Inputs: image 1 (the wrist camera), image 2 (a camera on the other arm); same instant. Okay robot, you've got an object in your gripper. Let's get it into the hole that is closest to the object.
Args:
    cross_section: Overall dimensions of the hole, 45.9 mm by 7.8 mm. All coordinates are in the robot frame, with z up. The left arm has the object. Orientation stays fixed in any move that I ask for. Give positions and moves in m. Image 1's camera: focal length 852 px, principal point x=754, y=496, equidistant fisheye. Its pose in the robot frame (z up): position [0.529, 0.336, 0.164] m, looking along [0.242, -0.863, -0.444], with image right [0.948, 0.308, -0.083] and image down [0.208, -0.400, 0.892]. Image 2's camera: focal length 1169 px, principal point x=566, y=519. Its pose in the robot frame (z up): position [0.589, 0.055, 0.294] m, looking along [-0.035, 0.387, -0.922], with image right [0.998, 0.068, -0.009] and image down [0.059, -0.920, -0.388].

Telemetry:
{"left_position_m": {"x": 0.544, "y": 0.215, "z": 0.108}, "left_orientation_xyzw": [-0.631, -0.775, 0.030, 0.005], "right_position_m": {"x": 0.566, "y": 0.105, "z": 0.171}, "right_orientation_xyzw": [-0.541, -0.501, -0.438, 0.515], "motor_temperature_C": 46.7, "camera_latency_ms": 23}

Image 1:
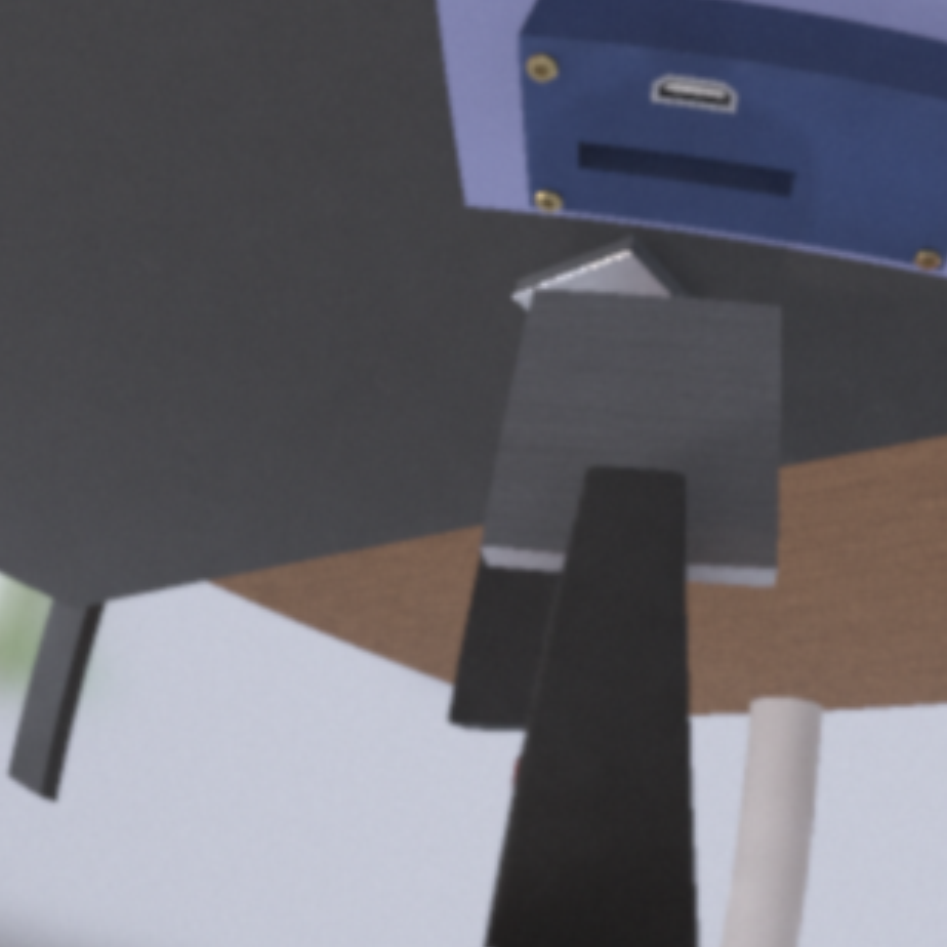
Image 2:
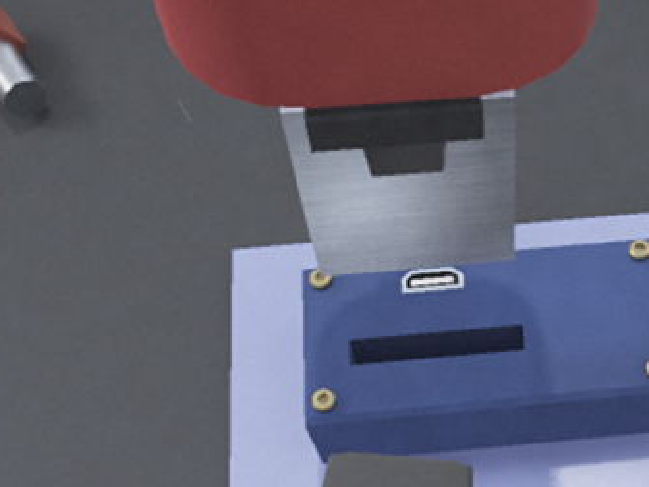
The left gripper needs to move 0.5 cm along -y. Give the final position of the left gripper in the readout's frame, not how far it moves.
{"x": 0.544, "y": 0.210, "z": 0.108}
